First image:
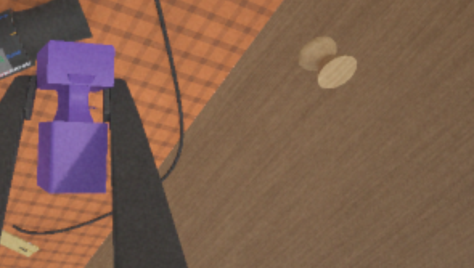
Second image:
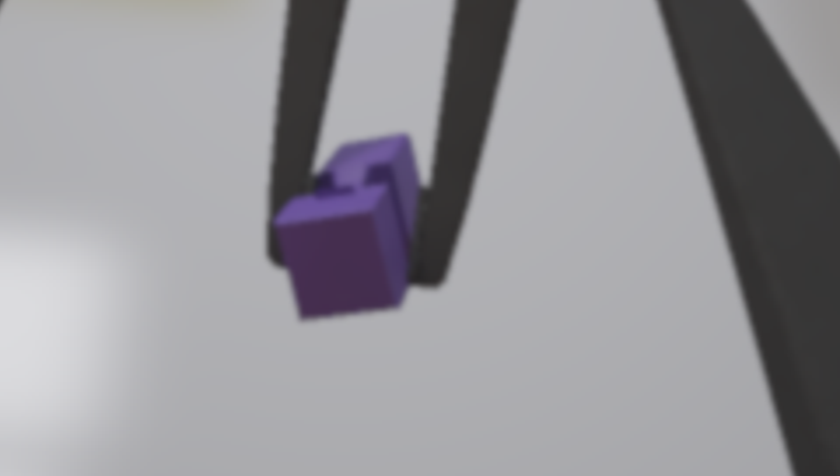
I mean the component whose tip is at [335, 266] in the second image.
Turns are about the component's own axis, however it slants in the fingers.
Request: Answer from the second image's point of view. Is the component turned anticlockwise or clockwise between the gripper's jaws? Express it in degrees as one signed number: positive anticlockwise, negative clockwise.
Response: +15.4
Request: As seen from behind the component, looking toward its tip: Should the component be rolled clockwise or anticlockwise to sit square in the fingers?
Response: Anticlockwise
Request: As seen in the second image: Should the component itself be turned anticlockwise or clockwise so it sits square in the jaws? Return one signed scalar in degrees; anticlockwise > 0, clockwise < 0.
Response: -15.4
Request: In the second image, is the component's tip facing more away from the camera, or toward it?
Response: Toward
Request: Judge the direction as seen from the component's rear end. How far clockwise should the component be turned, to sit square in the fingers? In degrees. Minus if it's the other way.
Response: -15.4
